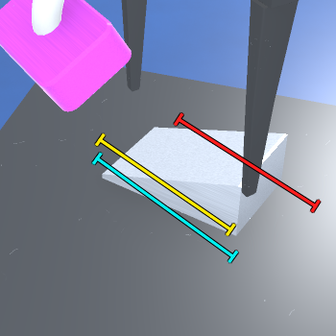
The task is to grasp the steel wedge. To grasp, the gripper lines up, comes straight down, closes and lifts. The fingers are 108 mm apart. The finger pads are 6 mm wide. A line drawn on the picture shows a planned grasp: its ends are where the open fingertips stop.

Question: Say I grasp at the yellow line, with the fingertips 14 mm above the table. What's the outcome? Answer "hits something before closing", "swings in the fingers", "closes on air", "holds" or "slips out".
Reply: slips out
